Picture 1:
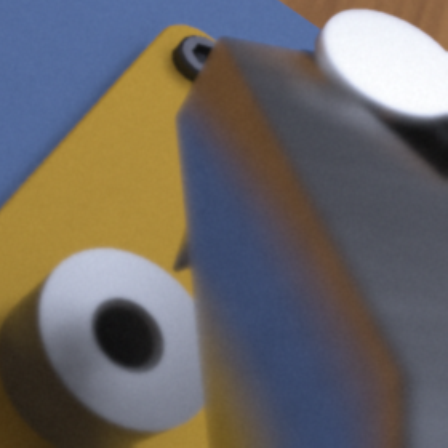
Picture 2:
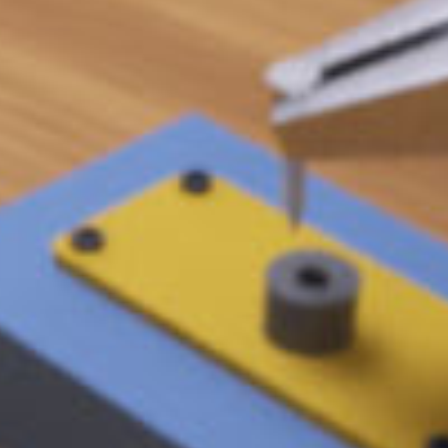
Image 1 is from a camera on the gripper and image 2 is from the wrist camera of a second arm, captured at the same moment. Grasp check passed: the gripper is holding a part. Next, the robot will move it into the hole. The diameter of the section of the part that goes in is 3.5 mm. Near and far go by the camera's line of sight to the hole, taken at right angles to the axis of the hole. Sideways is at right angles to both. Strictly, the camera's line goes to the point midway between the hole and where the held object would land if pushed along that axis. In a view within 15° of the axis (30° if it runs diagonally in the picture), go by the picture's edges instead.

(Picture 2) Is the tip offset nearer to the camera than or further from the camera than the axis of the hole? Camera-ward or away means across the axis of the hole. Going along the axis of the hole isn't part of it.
further
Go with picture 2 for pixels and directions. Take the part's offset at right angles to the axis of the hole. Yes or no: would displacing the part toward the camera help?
Yes
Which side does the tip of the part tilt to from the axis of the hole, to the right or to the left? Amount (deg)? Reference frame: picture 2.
right, 4°
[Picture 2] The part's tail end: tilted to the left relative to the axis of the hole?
yes
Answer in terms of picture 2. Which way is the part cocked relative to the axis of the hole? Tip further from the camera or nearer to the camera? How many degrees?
further, 3°
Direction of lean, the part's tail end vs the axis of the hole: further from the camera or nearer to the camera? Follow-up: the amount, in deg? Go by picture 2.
nearer, 3°
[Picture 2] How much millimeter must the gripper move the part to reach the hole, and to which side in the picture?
4 mm to the right
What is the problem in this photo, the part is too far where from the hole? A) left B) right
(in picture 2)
A
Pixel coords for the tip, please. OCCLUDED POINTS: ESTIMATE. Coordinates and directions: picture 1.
(176, 268)
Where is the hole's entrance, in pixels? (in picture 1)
(127, 334)
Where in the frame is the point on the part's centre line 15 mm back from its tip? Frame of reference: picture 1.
(279, 169)
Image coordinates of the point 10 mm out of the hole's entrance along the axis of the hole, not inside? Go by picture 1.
(191, 293)
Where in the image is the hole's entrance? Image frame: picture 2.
(313, 276)
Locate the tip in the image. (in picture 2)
(294, 233)
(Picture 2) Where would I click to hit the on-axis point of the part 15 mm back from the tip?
(294, 147)
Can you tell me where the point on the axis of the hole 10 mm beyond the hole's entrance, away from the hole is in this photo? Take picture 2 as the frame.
(318, 220)
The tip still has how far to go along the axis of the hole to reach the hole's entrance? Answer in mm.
6 mm
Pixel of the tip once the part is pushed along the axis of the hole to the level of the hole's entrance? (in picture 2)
(291, 269)
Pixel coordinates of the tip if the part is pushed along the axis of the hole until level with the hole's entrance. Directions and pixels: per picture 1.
(137, 296)
